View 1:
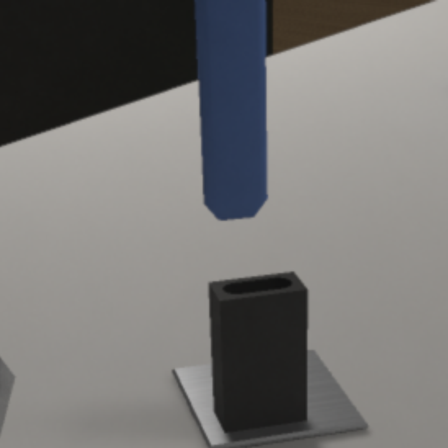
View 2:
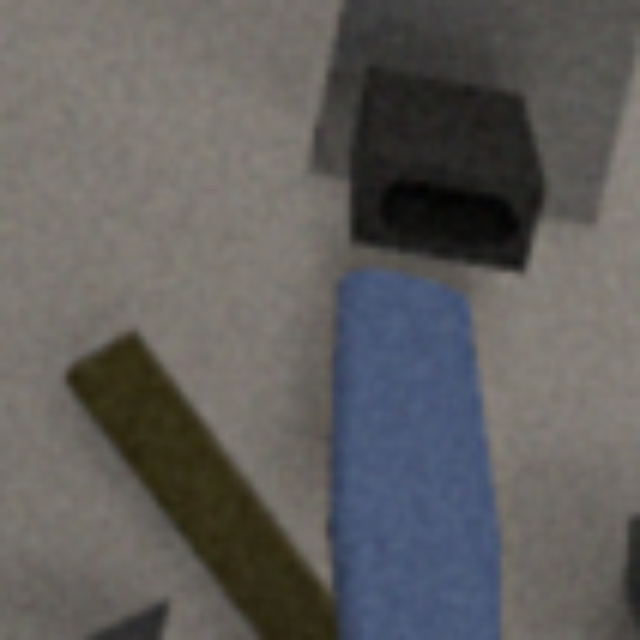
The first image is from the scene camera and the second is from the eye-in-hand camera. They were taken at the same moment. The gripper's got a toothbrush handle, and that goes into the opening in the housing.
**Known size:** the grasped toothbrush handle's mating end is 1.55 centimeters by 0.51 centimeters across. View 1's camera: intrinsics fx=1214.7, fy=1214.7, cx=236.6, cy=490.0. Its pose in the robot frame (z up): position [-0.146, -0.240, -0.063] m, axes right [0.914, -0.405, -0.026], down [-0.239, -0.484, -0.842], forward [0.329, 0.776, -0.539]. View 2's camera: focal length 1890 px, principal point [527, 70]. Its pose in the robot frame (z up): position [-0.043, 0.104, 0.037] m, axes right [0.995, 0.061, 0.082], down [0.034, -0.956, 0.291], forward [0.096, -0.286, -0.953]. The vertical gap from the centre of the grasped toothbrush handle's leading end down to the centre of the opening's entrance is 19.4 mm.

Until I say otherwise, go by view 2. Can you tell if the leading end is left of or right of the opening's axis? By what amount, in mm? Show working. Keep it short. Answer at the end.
Leading end at [402, 287], opening at [448, 214]
Gap along the axis ≈ 19.4 mm
Pushed straight in, it lands at [399, 224]
Its miss has a component of 49.4 px left
Scale that way ≈ 8.03 px/mm
Offset = 49.4 / 8.03 = 6.2 mm
Answer: left, 6.2 mm

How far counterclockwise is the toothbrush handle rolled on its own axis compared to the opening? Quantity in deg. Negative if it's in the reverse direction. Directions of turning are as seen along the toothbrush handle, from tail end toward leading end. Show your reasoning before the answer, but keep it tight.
Across its leading end, its midline runs from [363, 278] to [441, 295]
Matched to the opening, that would run from [362, 280] to [442, 294]
So it's rolled about 2° clockwise
Answer: -2

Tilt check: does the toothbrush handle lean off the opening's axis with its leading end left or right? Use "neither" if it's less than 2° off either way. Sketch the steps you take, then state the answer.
Leading end at [402, 287]
50 mm back along its center line: [413, 509]
If it were straight, that would be at [413, 509]
The difference has a component of 0.0 px left
At about 11.18 px/mm, that's 0.0 / 11.18 = 0.0 mm
Its tail end leans asin(0.0 / 50) = 0° that way
Answer: neither

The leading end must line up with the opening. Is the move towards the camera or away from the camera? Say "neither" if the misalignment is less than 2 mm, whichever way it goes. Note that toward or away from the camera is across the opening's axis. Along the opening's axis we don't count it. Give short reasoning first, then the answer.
View 2: leading end at [402, 287], opening at [448, 214]
View 1: leading end at [236, 217], opening at [257, 285]
Let g be the gap along the axis, d the offset away from view 2's camera, and s the offset to the right in view 2
s ≈ -6.2 mm
In view 2 it looks 7.6 mm out along the axis: 0.37 g + 0.93 d + 0.03 s = 7.6
In view 1 it looks 16.3 mm out along the axis: 0.92 g - 0.33 d + 0.2 s = 16.3
Solving: g = 19.3 mm, d = 0.7 mm
Answer: neither

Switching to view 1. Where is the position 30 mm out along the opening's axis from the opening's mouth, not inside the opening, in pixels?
[255, 167]

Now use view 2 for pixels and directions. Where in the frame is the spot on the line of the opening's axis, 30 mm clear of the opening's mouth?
[459, 314]

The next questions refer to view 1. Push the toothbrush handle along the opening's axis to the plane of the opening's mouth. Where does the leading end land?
[238, 292]
